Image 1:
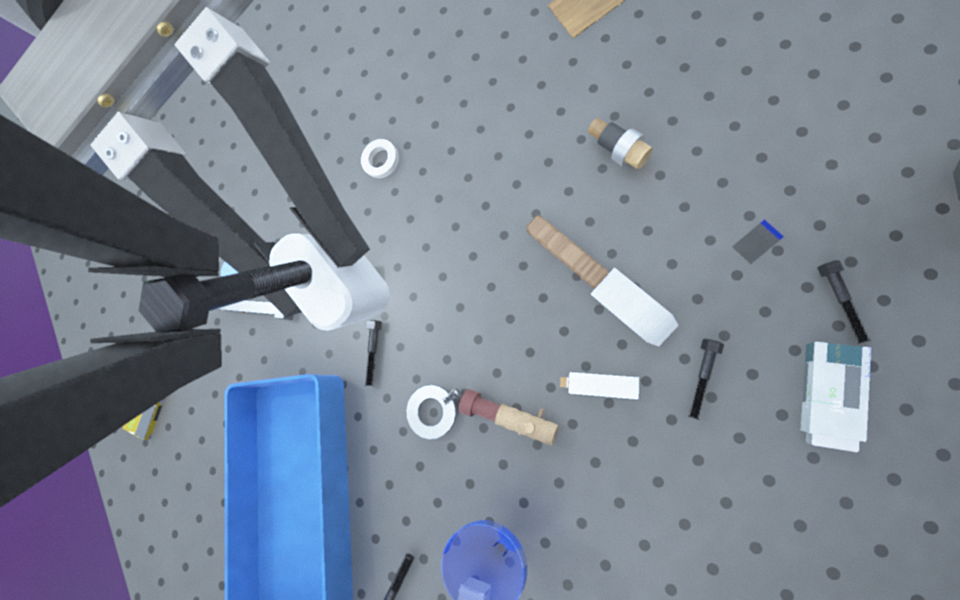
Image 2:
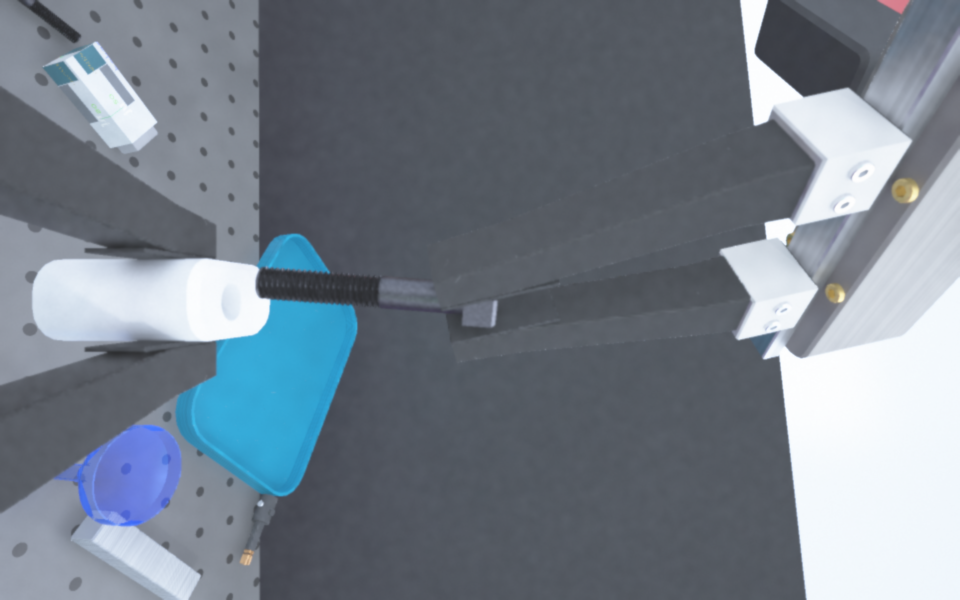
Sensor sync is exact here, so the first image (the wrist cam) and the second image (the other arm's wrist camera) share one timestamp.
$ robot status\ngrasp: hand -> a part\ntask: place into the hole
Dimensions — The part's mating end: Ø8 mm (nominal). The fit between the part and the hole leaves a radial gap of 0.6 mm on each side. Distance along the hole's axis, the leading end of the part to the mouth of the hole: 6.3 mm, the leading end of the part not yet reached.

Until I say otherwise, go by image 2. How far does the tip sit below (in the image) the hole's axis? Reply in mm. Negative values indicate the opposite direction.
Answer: -4.6
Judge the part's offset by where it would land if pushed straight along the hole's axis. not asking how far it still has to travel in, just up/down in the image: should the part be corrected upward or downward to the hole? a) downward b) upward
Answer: a
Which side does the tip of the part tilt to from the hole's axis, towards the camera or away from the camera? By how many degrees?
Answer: Towards, 3.5°
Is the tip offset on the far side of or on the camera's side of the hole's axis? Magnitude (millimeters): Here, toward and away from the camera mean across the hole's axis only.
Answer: Far side, 1.7 mm
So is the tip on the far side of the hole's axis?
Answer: Yes
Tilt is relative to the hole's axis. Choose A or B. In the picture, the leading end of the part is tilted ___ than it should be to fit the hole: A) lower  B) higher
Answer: B
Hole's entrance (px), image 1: (300, 275)
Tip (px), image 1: (302, 271)
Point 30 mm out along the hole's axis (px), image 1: (241, 281)
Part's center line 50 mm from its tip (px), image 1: (181, 301)
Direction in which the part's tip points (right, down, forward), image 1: [0.23, -0.19, 0.95]
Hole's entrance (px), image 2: (231, 302)
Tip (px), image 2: (261, 282)
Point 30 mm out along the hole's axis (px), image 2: (358, 302)
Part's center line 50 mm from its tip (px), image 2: (471, 299)
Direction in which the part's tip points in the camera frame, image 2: [-1.00, -0.08, -0.02]
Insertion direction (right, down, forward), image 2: [-1.00, 0.00, 0.05]
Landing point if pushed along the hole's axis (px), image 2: (235, 282)
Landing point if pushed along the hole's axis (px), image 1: (312, 270)
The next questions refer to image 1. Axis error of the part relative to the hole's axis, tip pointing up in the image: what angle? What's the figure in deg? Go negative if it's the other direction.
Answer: 5.5
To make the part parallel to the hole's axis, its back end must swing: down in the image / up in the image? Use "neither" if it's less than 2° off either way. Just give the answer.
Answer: Up
